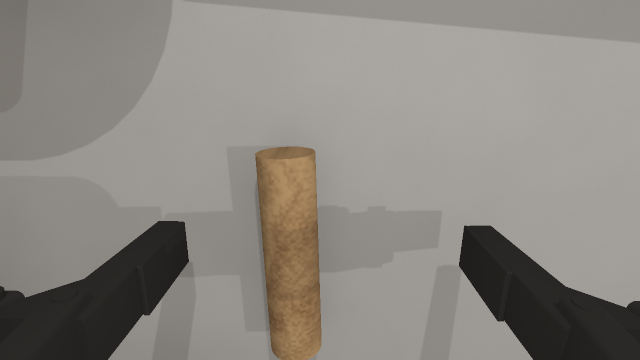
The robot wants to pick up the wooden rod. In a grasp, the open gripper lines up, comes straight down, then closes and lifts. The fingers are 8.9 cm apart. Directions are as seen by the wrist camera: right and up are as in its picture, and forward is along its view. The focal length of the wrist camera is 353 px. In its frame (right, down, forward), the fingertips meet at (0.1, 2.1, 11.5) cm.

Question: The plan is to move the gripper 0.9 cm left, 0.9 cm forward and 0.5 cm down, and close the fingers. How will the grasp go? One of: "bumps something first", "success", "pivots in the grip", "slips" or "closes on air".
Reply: success
